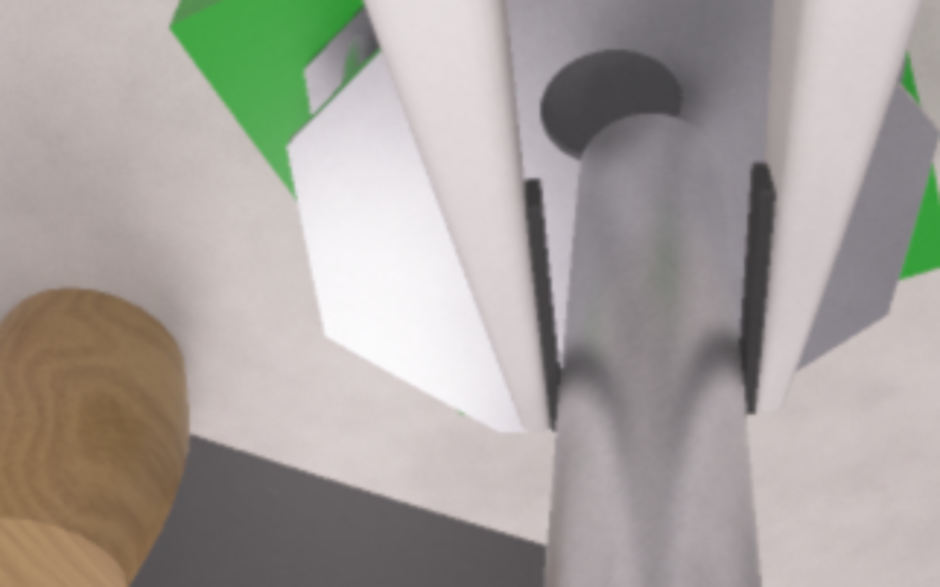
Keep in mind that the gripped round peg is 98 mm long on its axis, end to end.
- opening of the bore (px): (612, 109)
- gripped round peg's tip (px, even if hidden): (650, 170)
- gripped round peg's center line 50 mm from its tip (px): (651, 379)
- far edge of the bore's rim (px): (620, 164)
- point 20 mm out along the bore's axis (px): (622, 190)
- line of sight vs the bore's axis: 36°
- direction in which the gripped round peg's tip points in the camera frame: [0.00, -0.67, 0.75]
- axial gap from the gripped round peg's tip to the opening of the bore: 7.1 mm
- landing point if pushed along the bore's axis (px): (645, 142)
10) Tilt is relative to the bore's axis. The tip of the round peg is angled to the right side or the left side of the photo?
It is angled to the right side.
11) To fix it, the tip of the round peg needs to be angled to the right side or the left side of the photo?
It needs to be angled to the left side.
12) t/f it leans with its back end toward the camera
true
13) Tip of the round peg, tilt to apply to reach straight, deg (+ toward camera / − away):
9°
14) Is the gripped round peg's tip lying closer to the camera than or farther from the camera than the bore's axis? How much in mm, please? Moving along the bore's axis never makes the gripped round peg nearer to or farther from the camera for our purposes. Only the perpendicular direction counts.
farther, 7.5 mm
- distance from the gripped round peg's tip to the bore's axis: 8.8 mm
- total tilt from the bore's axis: 10°
